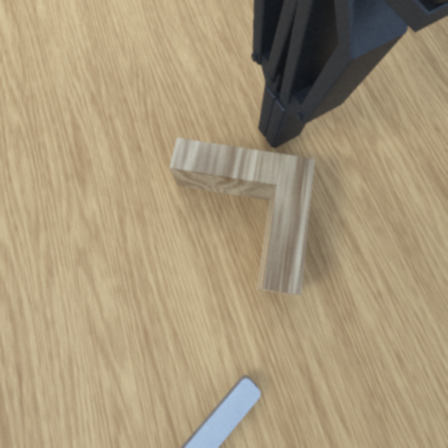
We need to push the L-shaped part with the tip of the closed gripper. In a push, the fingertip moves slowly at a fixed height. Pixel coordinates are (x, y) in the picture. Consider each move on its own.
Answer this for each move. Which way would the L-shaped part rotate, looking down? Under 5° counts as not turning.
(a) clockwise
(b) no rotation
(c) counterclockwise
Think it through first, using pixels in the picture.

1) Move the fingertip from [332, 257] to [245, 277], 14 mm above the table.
Center of mass: [257, 200]
Looking along the push, its line passes 47 mm left of the center of mass.
Pushing on the left turns it clockwise.
Answer: a

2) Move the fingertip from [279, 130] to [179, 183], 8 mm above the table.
Center of mass: [257, 200]
Looking along the push, its line passes 40 mm right of the center of mass.
Pushing on the right turns it counterclockwise.
Answer: c

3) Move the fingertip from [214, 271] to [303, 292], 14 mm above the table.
Center of mass: [257, 200]
Looking along the push, its line passes 51 mm right of the center of mass.
Pushing on the right turns it counterclockwise.
Answer: c

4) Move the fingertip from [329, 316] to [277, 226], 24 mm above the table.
Center of mass: [257, 200]
The line of the push goes through the center of mass.
The fingertip meets that side 53° from head-on, so it slides along it, and the force ends up left of the center of mass.
That turns it clockwise.
Answer: a

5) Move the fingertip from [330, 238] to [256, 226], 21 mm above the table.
Center of mass: [257, 200]
Looking along the push, its line passes 19 mm left of the center of mass.
Pushing on the left turns it clockwise.
Answer: a

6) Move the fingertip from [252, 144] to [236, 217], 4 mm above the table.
Center of mass: [257, 200]
Looking along the push, its line passes 12 mm right of the center of mass.
Pushing on the right turns it counterclockwise.
Answer: c
